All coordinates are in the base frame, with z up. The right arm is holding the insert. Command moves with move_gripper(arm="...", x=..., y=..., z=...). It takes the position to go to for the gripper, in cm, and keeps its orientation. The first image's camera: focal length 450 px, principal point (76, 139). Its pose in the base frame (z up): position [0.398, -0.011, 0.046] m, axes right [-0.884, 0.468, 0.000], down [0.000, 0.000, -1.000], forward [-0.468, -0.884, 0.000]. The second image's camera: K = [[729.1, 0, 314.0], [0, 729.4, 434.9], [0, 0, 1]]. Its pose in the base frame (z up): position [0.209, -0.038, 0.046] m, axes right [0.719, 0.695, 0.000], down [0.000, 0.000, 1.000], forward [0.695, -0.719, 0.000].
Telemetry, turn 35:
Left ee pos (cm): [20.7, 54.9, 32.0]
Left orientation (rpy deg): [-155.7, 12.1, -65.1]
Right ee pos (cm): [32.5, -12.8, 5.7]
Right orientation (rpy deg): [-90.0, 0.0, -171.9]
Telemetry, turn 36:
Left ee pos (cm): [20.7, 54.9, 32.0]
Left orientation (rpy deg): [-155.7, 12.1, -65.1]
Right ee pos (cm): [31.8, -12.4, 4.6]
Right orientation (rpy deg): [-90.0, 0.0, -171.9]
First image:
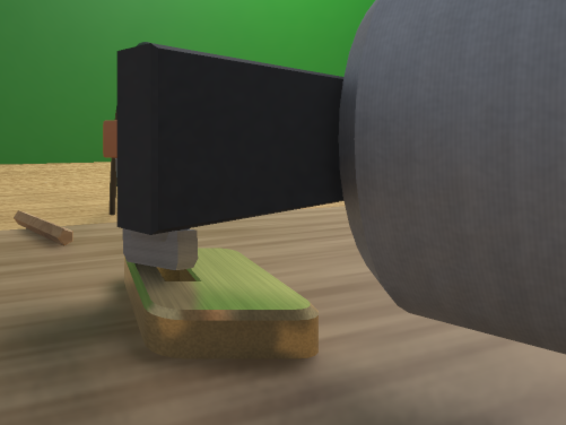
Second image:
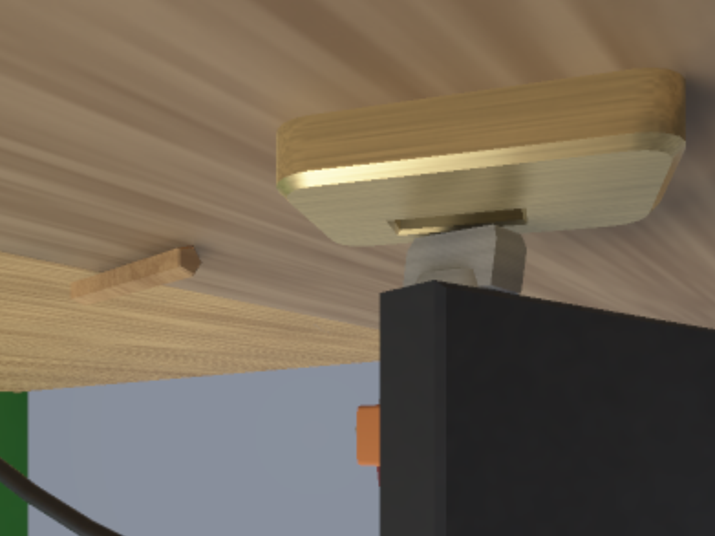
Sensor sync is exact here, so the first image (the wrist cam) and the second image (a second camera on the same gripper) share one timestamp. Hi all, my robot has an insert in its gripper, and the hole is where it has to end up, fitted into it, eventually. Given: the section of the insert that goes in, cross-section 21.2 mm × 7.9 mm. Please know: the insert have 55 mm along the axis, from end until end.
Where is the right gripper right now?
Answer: [31.8, -12.4, 4.6]
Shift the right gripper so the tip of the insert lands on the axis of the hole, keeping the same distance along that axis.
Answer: move_gripper(arm="right", x=31.4, y=-12.3, z=4.6)
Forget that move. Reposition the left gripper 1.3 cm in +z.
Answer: move_gripper(arm="left", x=20.7, y=54.9, z=33.3)
